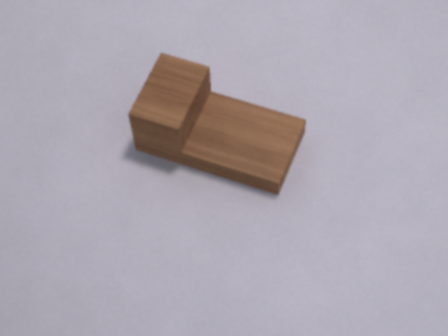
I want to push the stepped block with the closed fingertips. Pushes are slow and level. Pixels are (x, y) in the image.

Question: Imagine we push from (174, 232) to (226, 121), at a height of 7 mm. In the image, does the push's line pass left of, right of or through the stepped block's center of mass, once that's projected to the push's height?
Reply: Right of it

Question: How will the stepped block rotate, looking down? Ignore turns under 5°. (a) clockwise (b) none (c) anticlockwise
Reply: c
